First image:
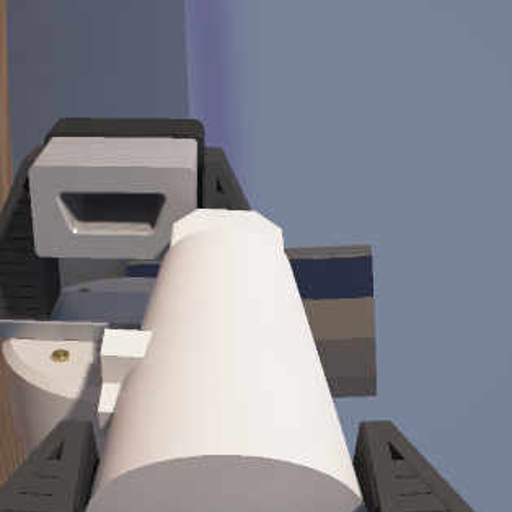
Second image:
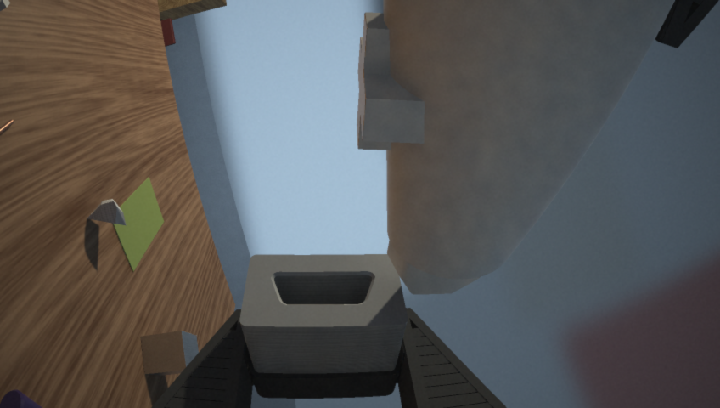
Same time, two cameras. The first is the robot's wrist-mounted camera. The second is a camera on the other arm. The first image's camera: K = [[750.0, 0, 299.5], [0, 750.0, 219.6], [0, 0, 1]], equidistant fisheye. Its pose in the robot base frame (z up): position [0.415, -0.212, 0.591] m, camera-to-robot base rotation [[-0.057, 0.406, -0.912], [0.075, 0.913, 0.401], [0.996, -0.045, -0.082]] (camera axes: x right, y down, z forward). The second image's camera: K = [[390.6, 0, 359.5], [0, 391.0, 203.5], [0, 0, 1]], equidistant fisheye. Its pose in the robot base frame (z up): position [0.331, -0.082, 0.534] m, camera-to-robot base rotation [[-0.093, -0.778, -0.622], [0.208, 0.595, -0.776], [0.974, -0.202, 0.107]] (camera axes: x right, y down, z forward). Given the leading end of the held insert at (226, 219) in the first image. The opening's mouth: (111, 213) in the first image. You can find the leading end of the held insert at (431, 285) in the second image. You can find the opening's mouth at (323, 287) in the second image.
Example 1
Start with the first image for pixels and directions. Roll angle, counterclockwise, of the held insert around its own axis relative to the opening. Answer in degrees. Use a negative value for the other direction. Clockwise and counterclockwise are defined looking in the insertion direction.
-2
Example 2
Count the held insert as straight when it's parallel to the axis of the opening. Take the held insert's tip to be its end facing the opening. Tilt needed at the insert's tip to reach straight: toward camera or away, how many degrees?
Away, 10°
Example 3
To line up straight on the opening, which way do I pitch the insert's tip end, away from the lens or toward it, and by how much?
Away from the lens, 10°
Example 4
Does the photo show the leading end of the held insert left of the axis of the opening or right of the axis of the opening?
right
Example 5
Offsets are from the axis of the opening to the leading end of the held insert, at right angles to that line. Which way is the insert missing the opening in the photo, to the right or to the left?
It's missing it to the right.
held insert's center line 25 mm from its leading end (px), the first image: (225, 282)
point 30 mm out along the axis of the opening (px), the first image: (92, 270)
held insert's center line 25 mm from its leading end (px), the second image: (455, 222)
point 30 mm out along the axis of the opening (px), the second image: (322, 190)
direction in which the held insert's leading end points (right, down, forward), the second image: [-0.06, 0.69, 0.72]
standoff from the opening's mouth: 1 mm
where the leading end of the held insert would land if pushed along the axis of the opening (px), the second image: (430, 287)
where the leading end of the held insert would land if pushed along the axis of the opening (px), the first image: (226, 218)
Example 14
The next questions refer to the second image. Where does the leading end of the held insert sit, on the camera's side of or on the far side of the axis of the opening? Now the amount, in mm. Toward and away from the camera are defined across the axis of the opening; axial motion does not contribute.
5 mm to the far side
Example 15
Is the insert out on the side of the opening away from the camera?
Yes
